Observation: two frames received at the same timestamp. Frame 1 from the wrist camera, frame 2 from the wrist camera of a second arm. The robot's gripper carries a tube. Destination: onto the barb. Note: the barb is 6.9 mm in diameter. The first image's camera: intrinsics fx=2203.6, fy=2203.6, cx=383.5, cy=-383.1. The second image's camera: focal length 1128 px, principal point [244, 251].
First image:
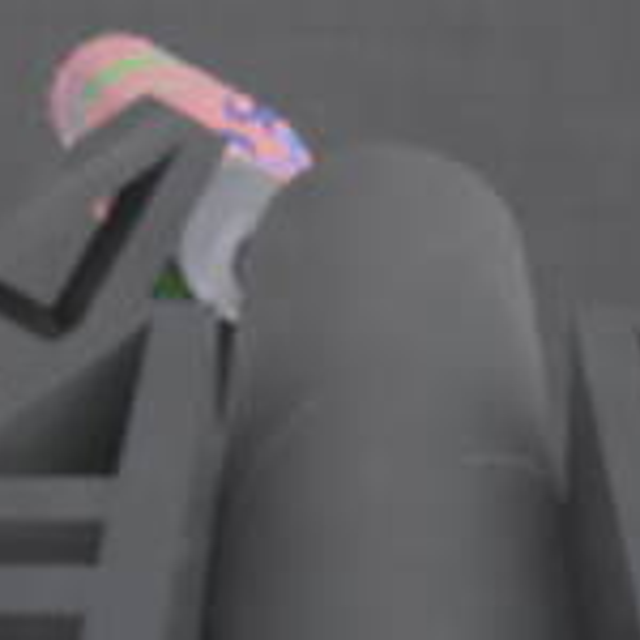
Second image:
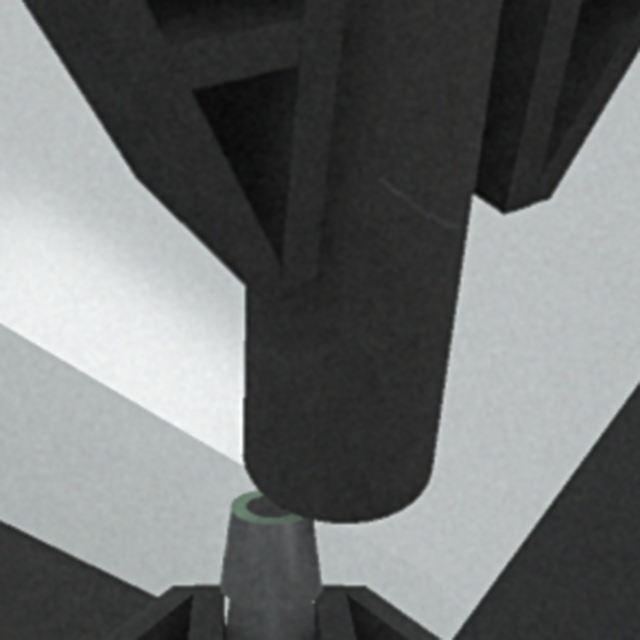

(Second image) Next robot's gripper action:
Swing the tube's back end 21 degrees further from the camera, pivoting on its leading end. Move the tube 4 mm to the left and 3 mm nearer to the camera. Then slide it straight on.
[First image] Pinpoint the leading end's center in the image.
[384, 273]
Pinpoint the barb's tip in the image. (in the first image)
[267, 264]
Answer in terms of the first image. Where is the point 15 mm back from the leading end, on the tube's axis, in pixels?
[387, 454]
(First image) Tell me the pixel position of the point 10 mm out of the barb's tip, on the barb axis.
[299, 298]
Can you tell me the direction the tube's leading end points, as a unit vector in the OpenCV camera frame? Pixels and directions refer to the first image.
[-0.01, -0.17, 0.98]
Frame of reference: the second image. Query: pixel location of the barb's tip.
[271, 506]
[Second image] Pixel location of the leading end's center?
[337, 456]
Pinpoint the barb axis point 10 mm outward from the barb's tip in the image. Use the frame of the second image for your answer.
[272, 360]
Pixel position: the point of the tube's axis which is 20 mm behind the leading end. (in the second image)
[358, 199]
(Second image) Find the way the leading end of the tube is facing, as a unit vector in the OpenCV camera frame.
[-0.02, 0.84, 0.55]
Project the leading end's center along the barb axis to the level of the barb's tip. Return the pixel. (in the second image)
[336, 491]
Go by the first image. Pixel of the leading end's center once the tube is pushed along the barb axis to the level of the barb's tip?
[374, 265]
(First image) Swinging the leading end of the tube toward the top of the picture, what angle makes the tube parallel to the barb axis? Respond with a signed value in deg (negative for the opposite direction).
-18
